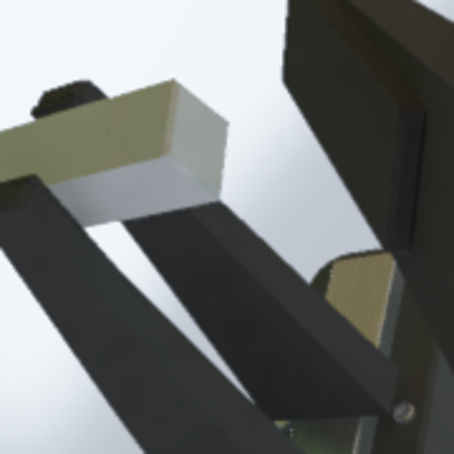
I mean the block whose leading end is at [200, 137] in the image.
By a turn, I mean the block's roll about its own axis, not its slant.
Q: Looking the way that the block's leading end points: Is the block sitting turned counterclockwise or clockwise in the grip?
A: Clockwise

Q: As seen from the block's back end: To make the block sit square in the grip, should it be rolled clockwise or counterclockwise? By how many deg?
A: Counterclockwise, 15.4°

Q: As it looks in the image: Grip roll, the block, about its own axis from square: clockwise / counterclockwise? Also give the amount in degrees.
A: Counterclockwise, 15.4°
